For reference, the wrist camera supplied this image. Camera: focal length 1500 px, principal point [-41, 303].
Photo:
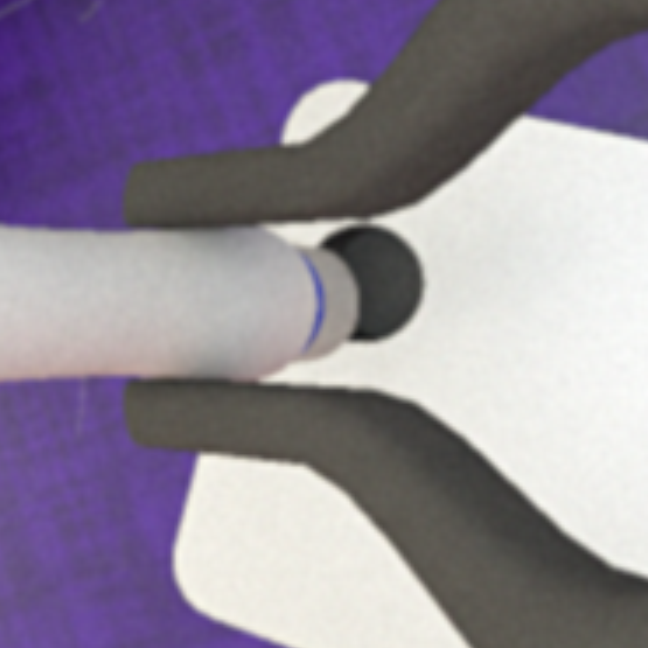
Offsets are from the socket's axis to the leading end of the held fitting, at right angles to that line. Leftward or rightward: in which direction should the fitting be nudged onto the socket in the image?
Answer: Rightward
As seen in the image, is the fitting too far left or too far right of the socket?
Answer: Too far left
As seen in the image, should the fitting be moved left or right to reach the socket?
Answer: Right
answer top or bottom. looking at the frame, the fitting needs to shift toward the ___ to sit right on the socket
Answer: top
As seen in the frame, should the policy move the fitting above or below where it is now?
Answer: Above
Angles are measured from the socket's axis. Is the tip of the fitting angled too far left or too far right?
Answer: Too far right
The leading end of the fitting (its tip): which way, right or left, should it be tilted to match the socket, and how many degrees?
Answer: Left, 9°
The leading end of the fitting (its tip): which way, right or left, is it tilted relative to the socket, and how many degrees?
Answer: Right, 9°
